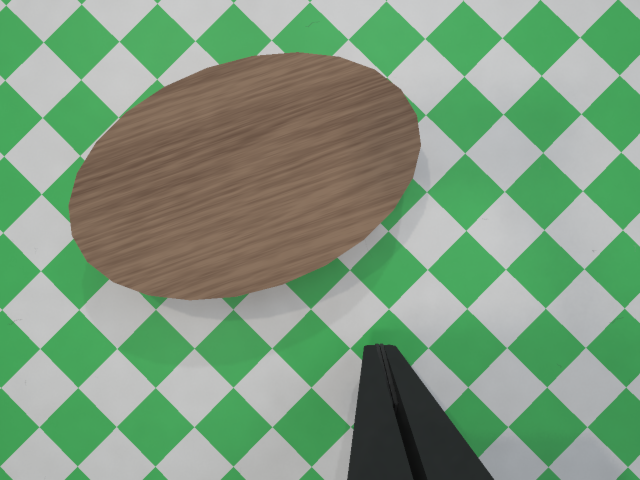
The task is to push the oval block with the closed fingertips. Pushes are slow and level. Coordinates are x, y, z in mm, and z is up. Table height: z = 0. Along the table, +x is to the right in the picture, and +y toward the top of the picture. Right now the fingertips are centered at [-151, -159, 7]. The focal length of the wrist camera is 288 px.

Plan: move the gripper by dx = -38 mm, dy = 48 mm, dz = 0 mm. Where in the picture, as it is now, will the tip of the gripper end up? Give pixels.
[273, 216]

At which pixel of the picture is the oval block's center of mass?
[249, 180]

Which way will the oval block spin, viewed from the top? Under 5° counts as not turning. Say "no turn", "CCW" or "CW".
no turn
